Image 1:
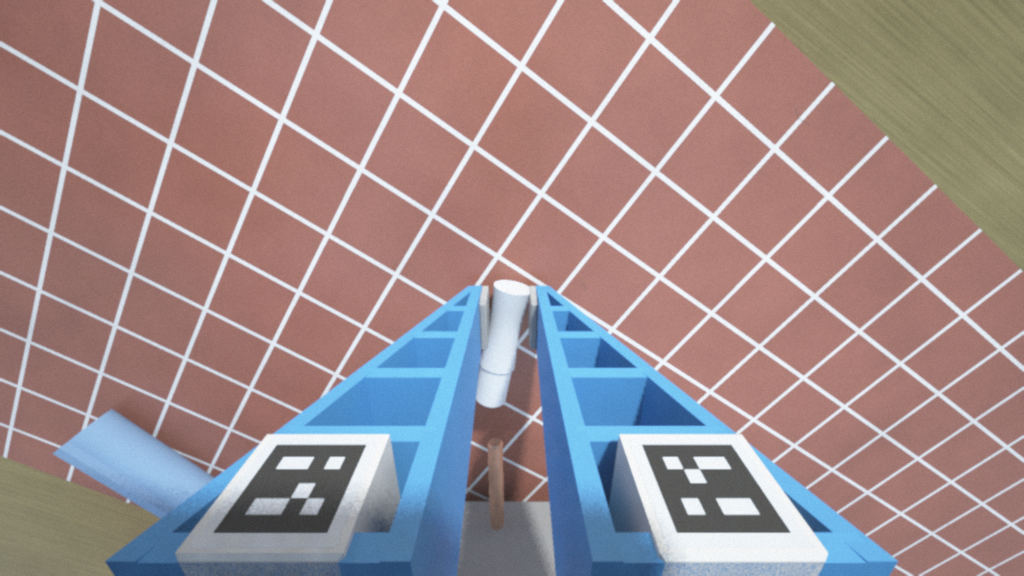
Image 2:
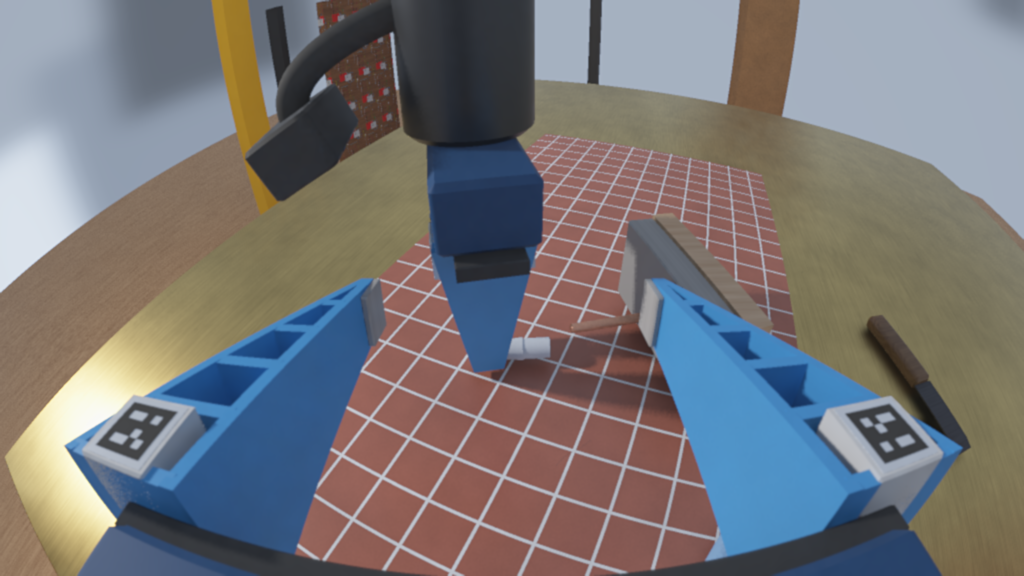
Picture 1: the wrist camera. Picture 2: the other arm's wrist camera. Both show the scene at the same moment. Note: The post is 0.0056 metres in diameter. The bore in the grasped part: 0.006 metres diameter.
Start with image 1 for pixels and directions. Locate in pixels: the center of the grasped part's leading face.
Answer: (490, 398)

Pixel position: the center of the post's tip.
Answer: (495, 442)

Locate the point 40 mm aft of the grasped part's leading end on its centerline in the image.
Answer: (510, 301)

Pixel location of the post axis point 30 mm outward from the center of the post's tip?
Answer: (493, 373)

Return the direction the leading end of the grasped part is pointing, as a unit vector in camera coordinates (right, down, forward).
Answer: [-0.19, 0.92, 0.34]

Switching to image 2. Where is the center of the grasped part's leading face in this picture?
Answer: (550, 347)

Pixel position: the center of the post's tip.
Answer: (570, 328)

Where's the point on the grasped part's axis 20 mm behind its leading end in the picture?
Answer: (514, 349)

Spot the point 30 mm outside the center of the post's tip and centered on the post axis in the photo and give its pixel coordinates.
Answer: (517, 336)

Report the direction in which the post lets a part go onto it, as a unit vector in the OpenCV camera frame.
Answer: [0.98, -0.12, 0.14]

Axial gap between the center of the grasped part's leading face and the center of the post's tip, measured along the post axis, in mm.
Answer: 11.8 mm

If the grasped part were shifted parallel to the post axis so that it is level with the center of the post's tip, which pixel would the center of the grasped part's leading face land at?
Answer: (570, 344)

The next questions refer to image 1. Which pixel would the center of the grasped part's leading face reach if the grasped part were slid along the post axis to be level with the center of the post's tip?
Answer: (490, 422)

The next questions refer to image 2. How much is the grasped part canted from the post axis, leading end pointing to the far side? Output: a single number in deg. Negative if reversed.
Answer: -9.8

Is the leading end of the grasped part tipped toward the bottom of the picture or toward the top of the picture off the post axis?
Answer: down

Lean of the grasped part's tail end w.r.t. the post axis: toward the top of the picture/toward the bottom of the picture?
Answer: up

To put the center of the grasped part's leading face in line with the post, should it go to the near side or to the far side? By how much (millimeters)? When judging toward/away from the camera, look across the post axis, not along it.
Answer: near side, 5.7 mm

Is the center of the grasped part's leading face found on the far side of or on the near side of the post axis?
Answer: far side

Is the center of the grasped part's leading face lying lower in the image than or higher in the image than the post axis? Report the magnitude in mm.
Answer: lower, 8.4 mm

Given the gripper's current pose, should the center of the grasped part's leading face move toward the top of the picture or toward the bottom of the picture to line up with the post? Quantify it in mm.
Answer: up, 8.4 mm

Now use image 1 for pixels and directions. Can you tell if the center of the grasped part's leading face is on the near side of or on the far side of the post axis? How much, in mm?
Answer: far side, 10.0 mm

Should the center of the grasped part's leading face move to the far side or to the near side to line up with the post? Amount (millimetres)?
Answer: near side, 10.0 mm
